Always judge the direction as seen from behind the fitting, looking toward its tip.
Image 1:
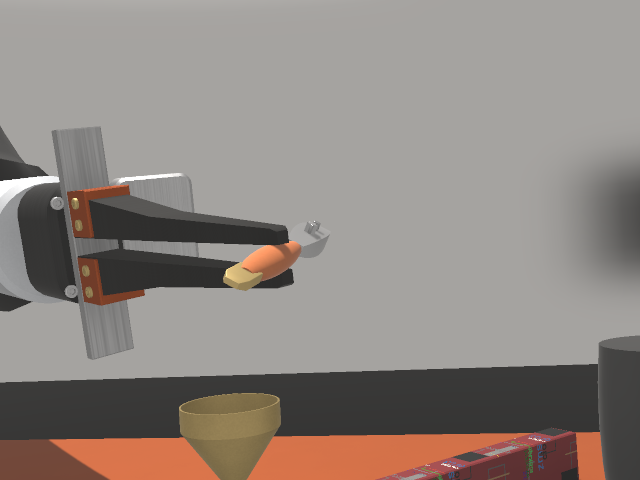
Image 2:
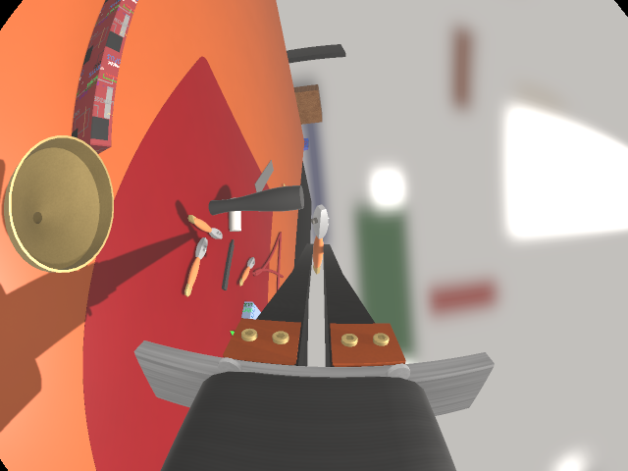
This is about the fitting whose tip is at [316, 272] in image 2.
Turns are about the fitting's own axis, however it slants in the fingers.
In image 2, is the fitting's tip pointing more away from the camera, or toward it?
Away

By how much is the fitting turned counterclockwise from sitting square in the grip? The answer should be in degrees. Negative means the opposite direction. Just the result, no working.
+30

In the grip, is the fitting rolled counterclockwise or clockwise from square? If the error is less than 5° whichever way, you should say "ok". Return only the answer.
Counterclockwise
